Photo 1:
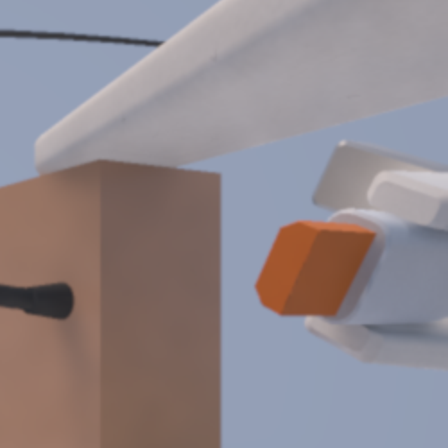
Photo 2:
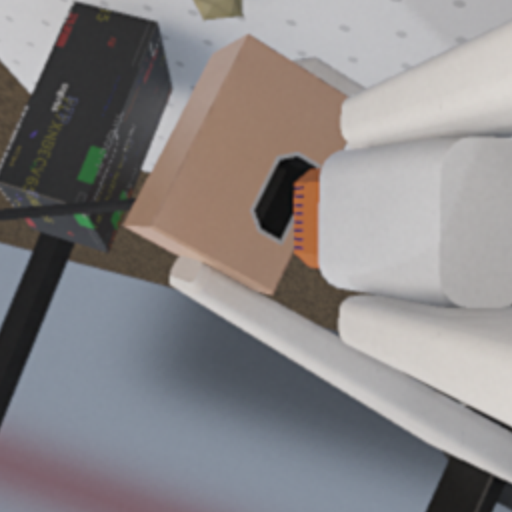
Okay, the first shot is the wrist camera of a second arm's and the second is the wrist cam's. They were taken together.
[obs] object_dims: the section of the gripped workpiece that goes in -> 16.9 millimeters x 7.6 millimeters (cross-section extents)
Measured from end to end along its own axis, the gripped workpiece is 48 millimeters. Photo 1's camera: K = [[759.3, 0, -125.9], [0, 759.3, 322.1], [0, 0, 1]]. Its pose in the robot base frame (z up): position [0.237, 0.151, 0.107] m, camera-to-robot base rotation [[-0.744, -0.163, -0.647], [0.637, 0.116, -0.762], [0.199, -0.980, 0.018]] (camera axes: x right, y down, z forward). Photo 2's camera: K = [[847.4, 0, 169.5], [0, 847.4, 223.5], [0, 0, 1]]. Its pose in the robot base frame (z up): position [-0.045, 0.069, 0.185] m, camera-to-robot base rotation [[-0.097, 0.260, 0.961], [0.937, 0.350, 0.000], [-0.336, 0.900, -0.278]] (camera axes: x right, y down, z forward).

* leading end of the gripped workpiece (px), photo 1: (282, 265)
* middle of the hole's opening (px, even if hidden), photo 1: (181, 302)
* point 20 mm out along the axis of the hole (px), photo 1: (266, 304)
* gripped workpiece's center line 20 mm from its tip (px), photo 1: (353, 267)
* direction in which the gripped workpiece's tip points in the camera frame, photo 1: [-0.91, 0.01, -0.42]
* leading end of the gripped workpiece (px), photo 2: (313, 217)
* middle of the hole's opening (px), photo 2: (282, 194)
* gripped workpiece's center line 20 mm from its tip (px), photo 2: (370, 219)
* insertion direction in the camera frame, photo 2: [-0.27, -0.01, 0.96]
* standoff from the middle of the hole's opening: 28.7 mm
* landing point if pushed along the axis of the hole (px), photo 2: (253, 217)
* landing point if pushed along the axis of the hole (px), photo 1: (165, 259)
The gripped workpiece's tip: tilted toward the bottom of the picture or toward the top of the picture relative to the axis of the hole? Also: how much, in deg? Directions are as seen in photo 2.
0°
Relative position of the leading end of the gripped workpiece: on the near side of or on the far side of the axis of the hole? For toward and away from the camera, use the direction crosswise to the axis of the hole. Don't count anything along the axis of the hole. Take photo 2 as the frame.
near side
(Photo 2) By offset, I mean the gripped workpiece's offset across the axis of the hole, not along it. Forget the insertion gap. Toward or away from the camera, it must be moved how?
Away from the camera
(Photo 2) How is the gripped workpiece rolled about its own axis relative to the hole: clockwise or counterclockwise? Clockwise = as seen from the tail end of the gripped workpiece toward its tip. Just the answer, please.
counterclockwise
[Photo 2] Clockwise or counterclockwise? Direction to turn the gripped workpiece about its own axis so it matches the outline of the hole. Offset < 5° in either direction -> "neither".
clockwise
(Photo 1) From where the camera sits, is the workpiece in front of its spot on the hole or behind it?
behind
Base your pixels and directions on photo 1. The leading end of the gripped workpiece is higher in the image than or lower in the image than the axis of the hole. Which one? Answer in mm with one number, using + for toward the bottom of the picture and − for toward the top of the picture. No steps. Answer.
-6.9
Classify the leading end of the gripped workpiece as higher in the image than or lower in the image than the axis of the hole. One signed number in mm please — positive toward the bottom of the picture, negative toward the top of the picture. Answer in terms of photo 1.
-6.9
